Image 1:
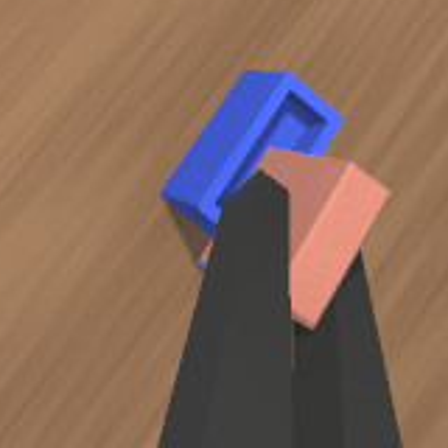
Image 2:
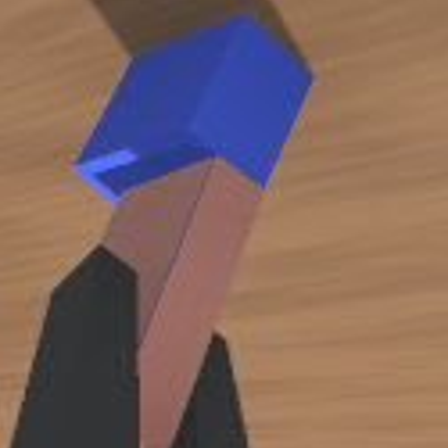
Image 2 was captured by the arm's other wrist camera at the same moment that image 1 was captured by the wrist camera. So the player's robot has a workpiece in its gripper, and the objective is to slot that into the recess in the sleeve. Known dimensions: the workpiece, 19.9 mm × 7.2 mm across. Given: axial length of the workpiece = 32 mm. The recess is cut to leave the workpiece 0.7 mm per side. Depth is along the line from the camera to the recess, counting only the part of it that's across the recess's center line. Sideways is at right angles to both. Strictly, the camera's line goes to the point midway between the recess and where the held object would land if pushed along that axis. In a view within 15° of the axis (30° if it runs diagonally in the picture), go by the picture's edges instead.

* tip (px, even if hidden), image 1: [251, 216]
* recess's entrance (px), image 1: [272, 161]
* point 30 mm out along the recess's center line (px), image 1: [361, 182]
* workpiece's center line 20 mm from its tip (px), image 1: [299, 232]
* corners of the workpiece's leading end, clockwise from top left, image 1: [268, 151], [299, 174], [233, 283], [201, 261]
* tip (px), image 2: [192, 187]
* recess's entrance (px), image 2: [163, 181]
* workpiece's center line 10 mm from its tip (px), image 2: [162, 263]
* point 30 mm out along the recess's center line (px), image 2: [52, 404]
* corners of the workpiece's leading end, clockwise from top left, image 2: [129, 189], [219, 155], [260, 185], [168, 217]
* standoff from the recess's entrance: 3 mm
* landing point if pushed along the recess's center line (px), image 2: [203, 164]
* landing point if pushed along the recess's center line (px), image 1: [243, 213]

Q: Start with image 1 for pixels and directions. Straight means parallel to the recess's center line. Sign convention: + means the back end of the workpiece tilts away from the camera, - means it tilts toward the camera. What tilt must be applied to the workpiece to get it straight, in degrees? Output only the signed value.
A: +4

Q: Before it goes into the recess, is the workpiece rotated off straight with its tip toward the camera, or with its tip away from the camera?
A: It's rotated with its tip away from the camera.

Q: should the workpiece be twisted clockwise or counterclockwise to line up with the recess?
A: clockwise

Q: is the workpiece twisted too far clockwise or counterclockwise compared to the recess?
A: counterclockwise

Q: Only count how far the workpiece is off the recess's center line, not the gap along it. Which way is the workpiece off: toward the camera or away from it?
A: Toward the camera, 3 mm.

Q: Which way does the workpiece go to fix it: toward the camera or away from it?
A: Away from the camera, 3 mm.
